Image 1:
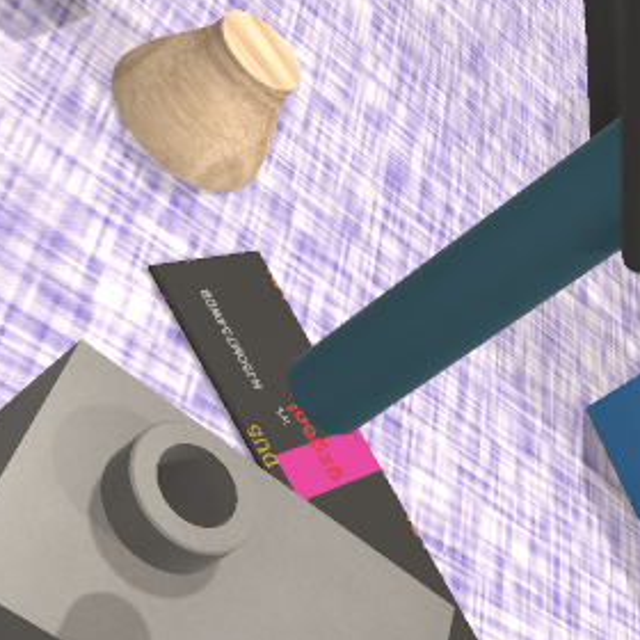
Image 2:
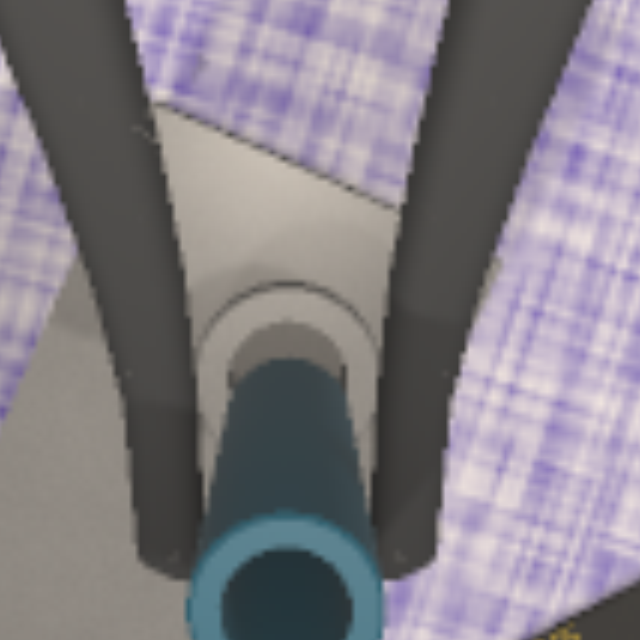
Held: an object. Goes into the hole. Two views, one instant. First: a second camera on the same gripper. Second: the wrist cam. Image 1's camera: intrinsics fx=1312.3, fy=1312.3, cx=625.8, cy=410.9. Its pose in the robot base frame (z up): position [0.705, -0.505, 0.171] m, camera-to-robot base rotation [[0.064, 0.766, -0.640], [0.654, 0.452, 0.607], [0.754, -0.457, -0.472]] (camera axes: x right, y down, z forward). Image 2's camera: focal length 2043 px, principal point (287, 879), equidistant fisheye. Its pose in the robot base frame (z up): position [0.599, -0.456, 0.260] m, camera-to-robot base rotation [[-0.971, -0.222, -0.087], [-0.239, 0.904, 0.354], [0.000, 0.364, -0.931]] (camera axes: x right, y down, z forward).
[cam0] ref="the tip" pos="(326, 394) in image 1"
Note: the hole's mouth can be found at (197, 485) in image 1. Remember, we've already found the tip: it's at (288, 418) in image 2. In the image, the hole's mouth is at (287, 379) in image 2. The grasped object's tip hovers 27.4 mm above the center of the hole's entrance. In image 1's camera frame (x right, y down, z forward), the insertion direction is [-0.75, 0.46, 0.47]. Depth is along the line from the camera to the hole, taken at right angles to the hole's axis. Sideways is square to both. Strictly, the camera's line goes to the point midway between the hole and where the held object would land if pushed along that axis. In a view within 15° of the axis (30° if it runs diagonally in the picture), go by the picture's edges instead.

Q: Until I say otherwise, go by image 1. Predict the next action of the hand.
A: It's lined up and straight, so slide it straight in.
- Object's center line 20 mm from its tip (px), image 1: (431, 319)
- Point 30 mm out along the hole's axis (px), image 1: (337, 384)
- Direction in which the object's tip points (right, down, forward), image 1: [-0.75, 0.46, 0.47]
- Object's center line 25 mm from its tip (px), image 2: (287, 461)
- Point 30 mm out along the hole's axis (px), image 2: (287, 419)
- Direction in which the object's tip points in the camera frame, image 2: [0.00, -0.36, 0.93]
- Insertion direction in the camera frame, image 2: [0.00, -0.36, 0.93]
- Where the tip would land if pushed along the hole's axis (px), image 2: (288, 382)
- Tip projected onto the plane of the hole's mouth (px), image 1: (199, 485)
